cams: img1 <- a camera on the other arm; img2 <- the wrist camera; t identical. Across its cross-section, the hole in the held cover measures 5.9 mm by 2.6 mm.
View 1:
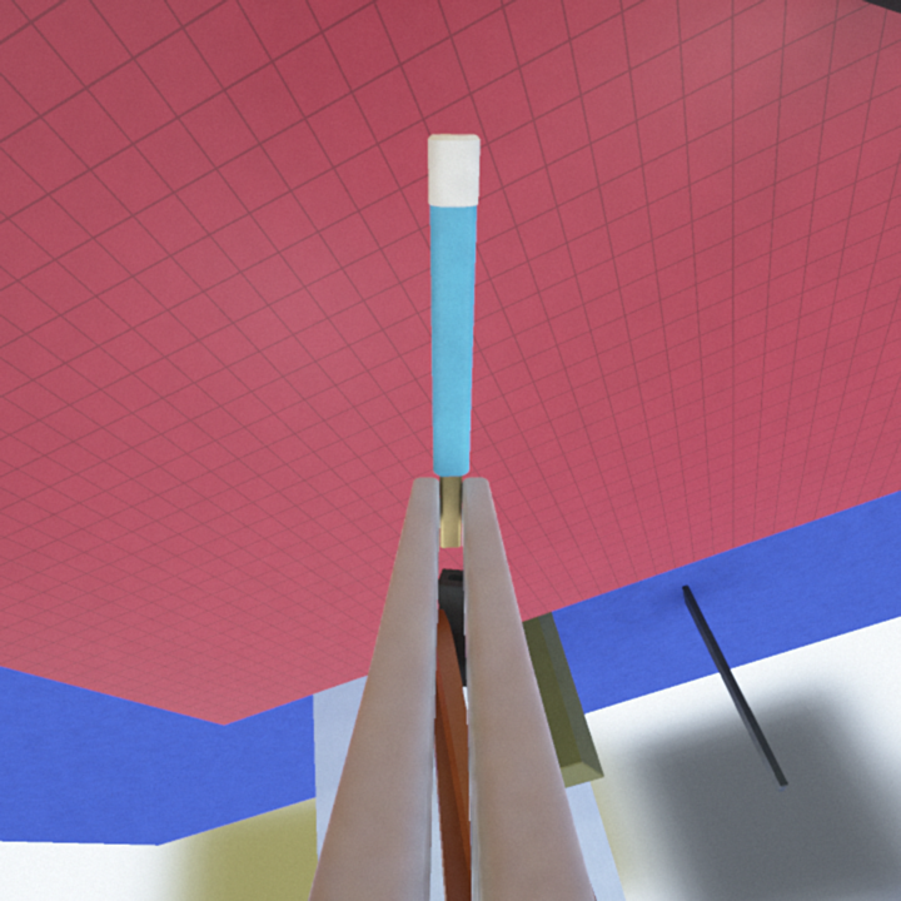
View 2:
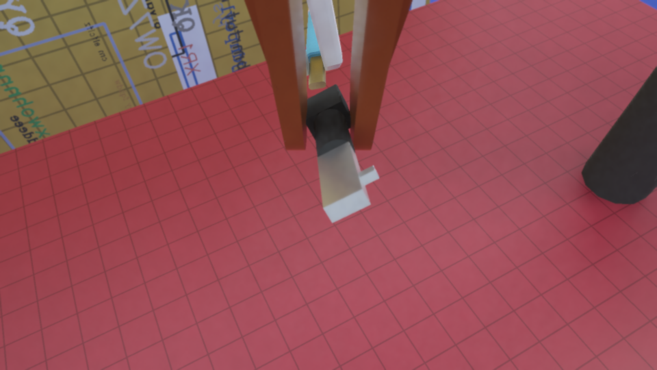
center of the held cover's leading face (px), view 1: (458, 577)
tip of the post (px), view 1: (450, 544)
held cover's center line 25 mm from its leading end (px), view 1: (464, 647)
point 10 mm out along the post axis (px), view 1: (450, 573)
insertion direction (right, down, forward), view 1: [0.01, -0.84, -0.54]
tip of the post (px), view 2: (317, 85)
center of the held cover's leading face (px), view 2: (325, 103)
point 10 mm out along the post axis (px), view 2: (317, 99)
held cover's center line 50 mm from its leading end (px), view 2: (342, 183)
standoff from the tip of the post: 12.5 mm
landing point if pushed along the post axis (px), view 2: (324, 85)
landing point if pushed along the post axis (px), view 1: (459, 542)

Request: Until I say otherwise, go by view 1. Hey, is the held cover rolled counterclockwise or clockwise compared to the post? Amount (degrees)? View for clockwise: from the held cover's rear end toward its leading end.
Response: counterclockwise, 17°

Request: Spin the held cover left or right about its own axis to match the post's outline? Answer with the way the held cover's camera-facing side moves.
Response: right

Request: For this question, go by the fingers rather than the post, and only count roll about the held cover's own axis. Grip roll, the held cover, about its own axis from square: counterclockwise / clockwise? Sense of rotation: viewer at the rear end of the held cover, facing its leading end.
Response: counterclockwise

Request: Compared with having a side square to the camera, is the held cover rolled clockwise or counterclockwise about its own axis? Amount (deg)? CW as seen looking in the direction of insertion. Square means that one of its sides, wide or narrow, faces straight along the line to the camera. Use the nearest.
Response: counterclockwise, 16°

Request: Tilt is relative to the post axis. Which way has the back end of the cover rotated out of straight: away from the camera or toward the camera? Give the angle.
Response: Toward the camera, 7°

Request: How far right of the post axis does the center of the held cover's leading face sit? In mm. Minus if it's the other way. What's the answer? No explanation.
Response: 2.3

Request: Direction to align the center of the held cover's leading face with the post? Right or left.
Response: left

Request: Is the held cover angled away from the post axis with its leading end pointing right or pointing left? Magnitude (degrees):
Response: left, 5°

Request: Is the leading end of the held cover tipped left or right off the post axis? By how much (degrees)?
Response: left, 5°

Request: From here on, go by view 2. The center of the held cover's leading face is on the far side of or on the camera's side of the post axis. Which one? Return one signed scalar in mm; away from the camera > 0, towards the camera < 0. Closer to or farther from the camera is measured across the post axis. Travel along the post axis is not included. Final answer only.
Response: 0.1

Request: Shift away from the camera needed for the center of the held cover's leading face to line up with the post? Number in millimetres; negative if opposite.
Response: -0.1

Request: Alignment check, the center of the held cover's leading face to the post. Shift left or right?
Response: left

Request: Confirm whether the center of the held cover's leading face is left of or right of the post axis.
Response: right
